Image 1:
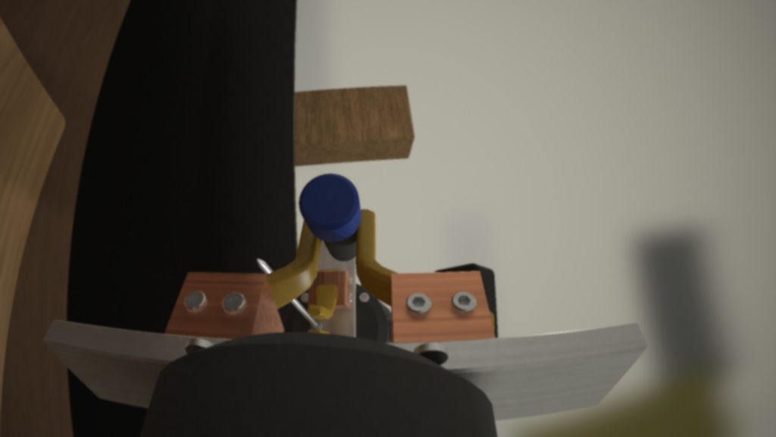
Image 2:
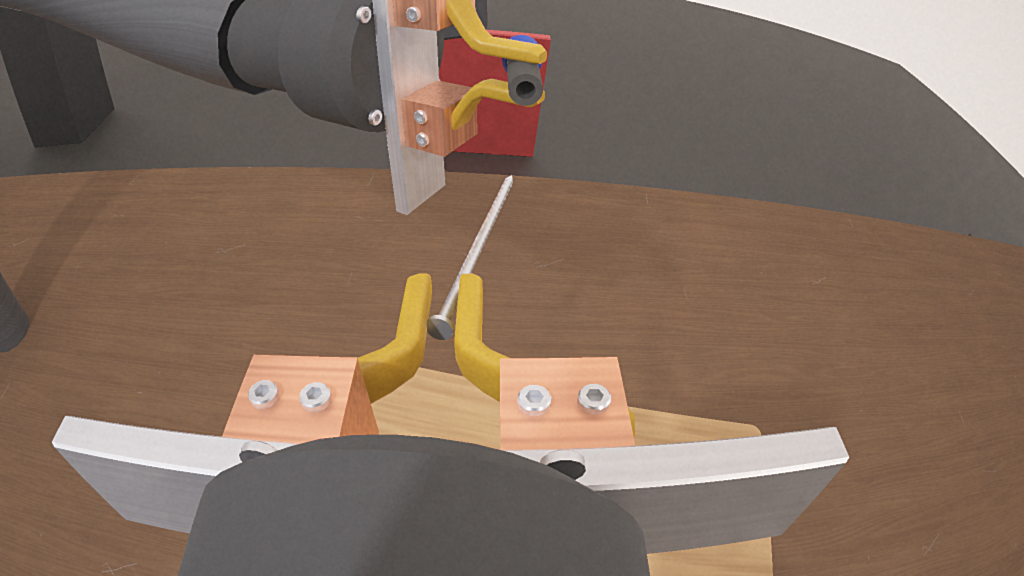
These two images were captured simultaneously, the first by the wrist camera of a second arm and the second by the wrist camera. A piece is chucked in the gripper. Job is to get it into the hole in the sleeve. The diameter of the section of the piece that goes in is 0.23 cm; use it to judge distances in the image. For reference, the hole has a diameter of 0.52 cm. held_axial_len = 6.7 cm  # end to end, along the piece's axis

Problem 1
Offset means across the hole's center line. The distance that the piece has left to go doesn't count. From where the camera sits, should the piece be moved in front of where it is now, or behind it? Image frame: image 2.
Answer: in front
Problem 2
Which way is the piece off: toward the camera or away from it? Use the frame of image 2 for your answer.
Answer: Away from the camera, 25 mm.
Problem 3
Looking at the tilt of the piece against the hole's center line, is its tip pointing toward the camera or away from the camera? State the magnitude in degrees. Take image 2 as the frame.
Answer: away, 7.2°
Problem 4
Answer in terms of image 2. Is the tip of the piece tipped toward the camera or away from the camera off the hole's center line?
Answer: away
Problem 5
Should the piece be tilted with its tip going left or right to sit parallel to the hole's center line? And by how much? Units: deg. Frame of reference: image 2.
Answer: left, 11.9°
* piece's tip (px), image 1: (256, 259)
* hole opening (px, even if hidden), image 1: (344, 245)
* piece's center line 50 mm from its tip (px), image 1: (305, 313)
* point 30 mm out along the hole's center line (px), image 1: (352, 267)
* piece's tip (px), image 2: (511, 176)
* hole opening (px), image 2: (525, 90)
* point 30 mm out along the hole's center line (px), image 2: (531, 140)
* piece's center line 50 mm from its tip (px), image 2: (464, 275)
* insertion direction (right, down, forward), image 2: [-0.02, -0.68, 0.74]
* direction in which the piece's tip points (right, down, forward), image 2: [0.19, -0.58, 0.79]
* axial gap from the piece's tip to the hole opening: 2 mm
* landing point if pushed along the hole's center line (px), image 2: (511, 172)
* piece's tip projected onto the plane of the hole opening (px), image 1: (254, 257)
